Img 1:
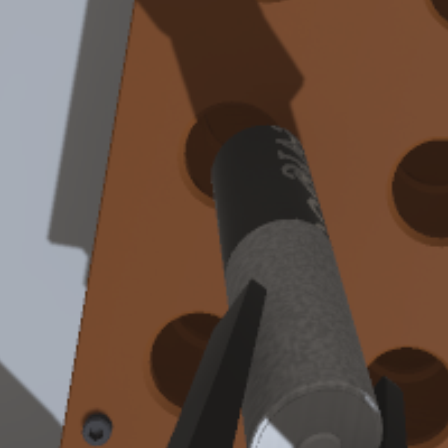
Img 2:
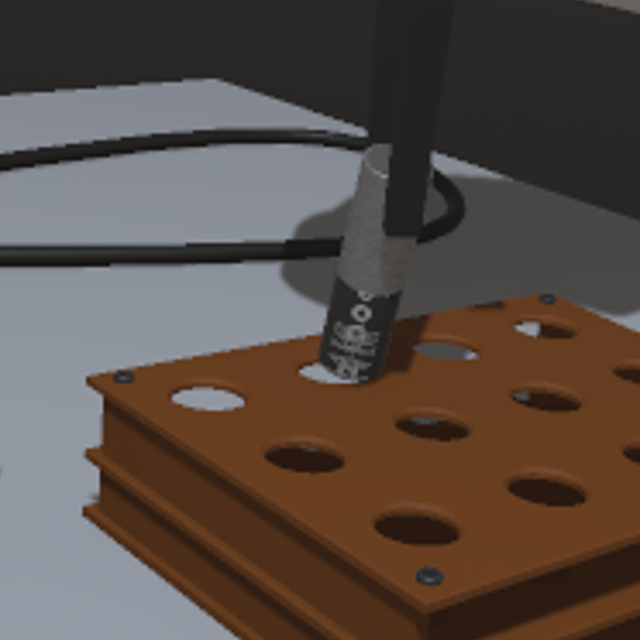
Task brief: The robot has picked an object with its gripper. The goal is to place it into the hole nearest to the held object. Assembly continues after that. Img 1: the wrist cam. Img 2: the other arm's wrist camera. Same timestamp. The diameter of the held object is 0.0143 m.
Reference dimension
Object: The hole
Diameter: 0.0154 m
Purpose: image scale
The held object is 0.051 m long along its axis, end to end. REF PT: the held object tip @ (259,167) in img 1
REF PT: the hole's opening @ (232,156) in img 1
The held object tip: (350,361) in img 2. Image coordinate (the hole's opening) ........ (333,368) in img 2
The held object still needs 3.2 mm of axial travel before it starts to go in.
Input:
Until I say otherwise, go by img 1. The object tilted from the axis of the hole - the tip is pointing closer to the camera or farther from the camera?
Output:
closer

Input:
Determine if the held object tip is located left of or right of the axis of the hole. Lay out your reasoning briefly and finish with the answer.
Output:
Tip at (259,167), hole at (232,156)
Gap along the axis ≈ 3.2 mm
Pushed straight in, it lands at (261,158)
Its miss has a component of 28.3 px right
Scale that way ≈ 6.47 px/mm
Offset = 28.3 / 6.47 = 4.4 mm
Answer: right

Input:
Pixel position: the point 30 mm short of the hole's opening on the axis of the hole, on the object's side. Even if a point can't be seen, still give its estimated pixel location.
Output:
(193,266)

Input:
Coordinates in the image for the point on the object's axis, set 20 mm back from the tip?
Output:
(277,255)

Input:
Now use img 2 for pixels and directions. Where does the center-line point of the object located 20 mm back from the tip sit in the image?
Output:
(368,286)

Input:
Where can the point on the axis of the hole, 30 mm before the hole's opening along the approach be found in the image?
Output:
(347,236)

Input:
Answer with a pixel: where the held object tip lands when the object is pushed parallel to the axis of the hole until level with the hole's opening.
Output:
(348,375)
